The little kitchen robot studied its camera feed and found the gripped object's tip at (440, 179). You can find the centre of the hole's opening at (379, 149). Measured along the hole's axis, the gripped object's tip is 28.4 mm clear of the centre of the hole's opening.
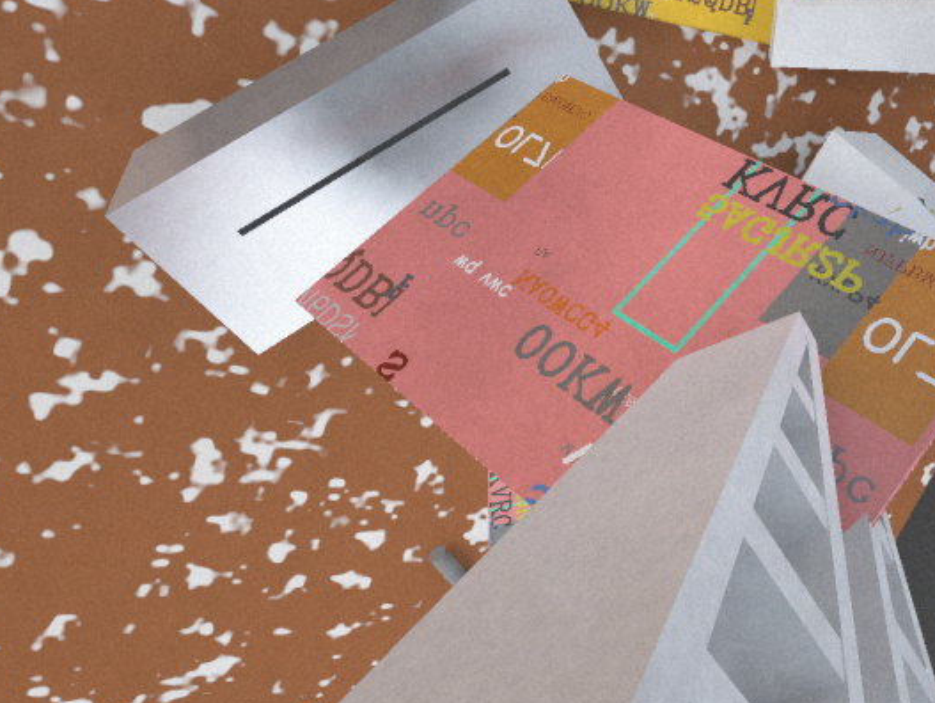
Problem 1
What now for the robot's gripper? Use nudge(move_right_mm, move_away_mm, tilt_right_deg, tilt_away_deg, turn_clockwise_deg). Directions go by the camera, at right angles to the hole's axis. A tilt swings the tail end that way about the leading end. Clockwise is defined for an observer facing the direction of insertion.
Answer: nudge(-7.1, 1.5, -21, -12, 0)
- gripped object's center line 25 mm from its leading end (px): (542, 241)
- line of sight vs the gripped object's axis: 39°
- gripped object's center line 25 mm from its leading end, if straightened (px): (470, 239)
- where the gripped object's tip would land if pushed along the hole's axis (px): (415, 129)
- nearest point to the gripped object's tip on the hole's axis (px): (397, 203)
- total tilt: 24°
